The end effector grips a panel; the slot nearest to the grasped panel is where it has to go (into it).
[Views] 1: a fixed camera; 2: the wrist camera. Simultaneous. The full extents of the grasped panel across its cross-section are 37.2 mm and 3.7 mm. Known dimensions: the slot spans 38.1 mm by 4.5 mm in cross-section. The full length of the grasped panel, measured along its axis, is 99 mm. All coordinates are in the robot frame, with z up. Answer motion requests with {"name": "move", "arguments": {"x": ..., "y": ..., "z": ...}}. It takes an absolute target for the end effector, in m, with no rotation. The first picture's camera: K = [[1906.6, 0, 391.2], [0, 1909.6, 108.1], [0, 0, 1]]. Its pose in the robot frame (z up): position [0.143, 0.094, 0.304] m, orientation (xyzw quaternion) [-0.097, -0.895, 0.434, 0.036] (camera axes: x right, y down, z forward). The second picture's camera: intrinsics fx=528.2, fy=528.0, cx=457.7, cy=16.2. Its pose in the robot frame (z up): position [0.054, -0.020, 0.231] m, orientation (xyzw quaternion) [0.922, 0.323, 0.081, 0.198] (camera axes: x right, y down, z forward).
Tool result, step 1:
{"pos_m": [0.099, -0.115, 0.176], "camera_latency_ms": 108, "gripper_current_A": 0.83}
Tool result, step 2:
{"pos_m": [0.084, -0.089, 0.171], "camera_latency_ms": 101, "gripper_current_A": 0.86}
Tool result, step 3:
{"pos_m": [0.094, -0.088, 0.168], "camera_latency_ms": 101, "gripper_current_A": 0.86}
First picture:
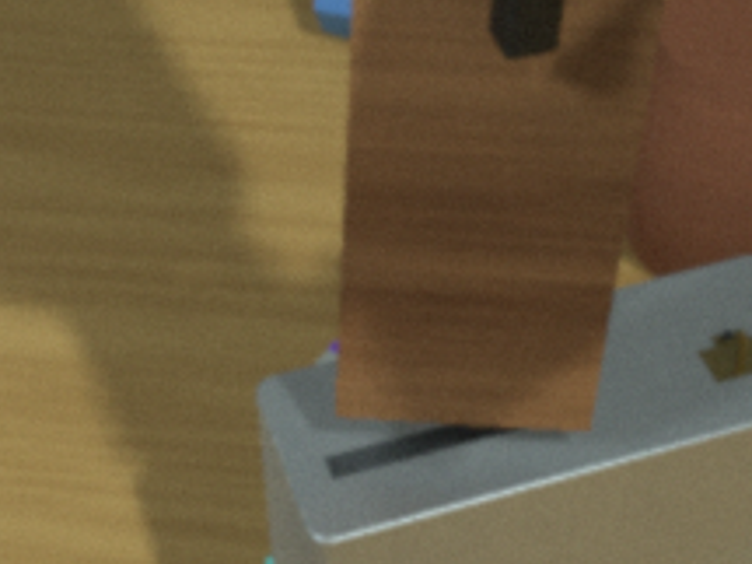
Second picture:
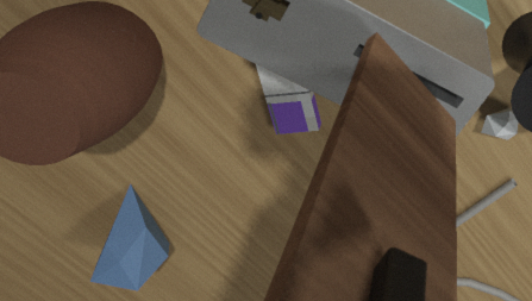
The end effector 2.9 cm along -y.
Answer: {"name": "move", "arguments": {"x": 0.094, "y": -0.117, "z": 0.168}}

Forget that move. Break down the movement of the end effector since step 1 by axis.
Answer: [-0.005, 0.027, -0.008]

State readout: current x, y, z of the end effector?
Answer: [0.094, -0.088, 0.168]

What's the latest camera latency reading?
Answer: 101 ms
